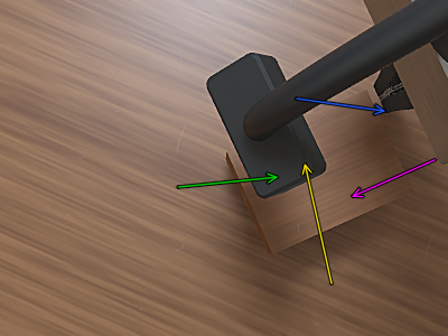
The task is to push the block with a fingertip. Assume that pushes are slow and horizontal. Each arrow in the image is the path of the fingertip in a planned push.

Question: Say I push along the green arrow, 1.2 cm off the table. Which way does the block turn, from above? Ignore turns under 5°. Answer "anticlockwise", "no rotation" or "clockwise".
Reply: no rotation
